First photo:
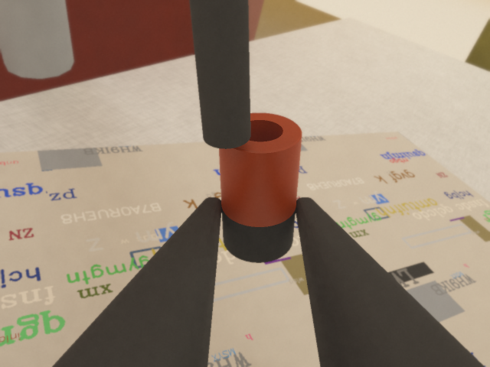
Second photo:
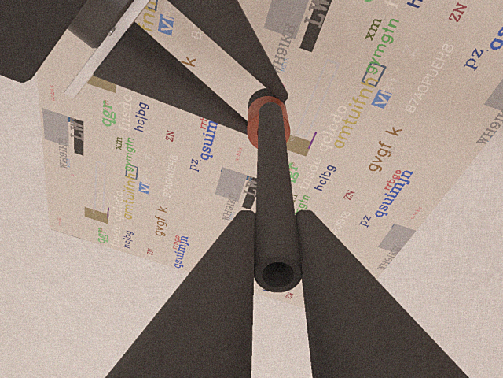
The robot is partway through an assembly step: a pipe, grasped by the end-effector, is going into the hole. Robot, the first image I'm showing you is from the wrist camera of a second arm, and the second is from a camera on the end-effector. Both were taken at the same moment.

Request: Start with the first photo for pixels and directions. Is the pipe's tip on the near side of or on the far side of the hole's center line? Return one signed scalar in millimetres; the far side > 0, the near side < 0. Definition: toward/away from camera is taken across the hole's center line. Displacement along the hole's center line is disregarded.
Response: -7.3
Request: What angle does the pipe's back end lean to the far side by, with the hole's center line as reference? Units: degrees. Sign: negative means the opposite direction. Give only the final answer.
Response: -3
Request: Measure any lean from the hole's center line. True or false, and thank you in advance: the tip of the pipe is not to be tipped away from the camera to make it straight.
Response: True
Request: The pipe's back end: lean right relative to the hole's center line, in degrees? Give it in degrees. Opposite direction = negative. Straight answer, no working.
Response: -1
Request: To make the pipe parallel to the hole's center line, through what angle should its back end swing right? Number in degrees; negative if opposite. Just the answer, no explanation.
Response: 1
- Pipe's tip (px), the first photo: (226, 135)
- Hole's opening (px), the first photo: (259, 130)
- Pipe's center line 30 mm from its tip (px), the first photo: (219, 11)
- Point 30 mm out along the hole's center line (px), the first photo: (262, 12)
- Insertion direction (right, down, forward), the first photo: [0.00, 0.82, 0.58]
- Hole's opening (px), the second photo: (268, 132)
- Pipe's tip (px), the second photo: (270, 113)
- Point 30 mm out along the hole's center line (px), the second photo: (271, 158)
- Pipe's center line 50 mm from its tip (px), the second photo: (272, 152)
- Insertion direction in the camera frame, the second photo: [-0.01, -0.51, 0.86]
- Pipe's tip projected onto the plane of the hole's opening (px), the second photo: (270, 111)
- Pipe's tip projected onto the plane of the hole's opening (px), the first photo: (227, 144)
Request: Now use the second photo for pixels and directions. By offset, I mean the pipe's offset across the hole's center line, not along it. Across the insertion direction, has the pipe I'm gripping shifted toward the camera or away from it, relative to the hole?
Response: It has shifted toward the camera.
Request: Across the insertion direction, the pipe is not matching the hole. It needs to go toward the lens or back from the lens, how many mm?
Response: Back from the lens, 11.1 mm.
